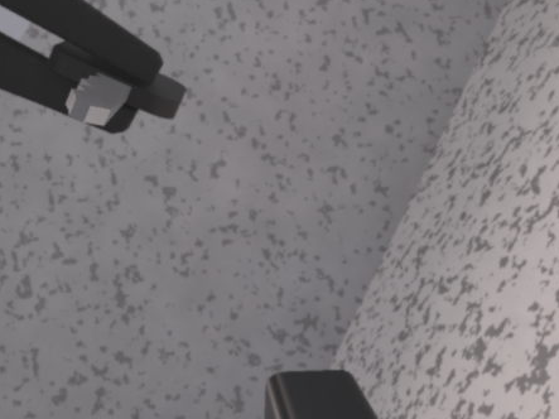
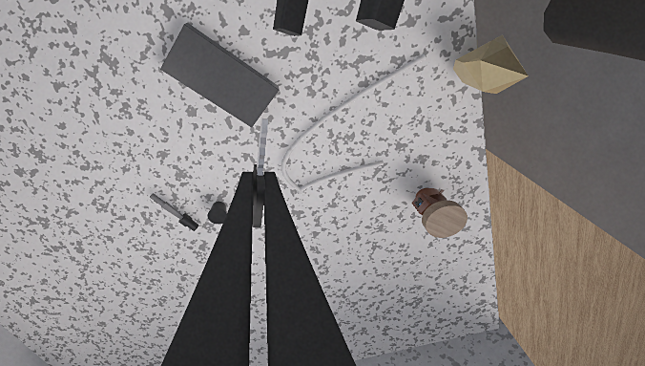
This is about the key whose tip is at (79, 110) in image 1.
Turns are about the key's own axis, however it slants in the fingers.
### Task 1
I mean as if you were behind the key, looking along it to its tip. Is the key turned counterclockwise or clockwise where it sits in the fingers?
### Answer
clockwise
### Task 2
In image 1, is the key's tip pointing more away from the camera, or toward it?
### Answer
toward
